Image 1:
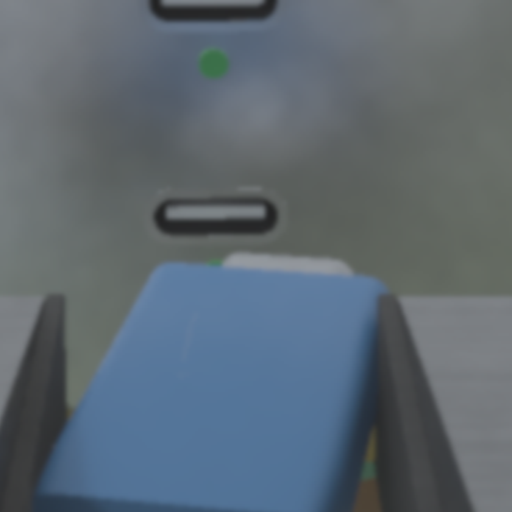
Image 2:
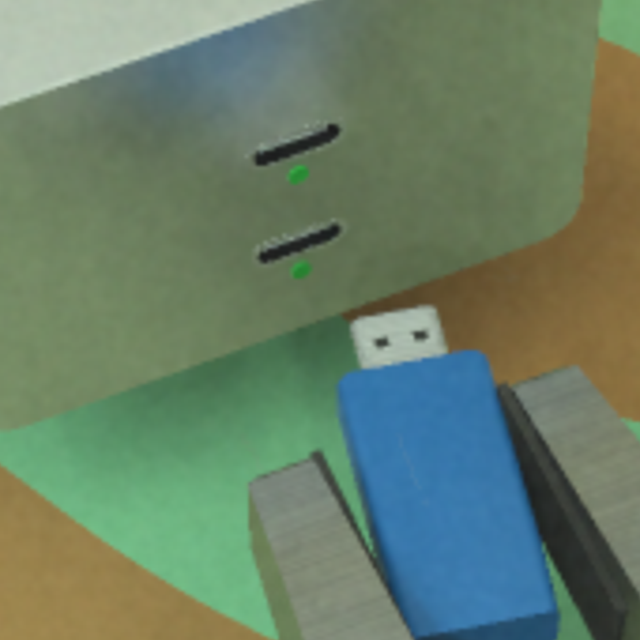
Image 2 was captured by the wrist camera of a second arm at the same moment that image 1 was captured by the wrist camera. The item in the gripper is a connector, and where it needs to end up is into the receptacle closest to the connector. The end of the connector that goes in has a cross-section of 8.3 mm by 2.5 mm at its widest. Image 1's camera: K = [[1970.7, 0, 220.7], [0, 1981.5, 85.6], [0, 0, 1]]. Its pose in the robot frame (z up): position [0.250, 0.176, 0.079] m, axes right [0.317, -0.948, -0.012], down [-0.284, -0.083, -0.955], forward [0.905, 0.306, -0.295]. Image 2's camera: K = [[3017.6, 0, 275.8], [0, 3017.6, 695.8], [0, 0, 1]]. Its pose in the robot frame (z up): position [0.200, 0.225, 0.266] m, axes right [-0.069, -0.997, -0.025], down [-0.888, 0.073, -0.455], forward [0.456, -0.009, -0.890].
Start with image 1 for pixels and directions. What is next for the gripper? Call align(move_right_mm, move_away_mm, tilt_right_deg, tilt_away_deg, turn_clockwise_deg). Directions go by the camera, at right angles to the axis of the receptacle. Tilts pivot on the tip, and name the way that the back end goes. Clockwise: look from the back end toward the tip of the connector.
align(-4.5, 0.5, 10, 0, -1)
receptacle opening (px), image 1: (215, 216)
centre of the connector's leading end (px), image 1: (287, 273)
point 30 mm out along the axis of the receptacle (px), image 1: (214, 418)
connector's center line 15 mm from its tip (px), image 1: (247, 377)
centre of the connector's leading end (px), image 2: (392, 317)
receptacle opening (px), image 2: (299, 242)
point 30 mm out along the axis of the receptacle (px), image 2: (427, 492)
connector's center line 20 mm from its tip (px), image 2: (442, 497)
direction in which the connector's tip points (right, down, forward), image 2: [-0.21, -0.87, 0.45]
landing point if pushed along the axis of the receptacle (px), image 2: (343, 223)
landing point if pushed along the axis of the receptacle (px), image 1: (282, 206)
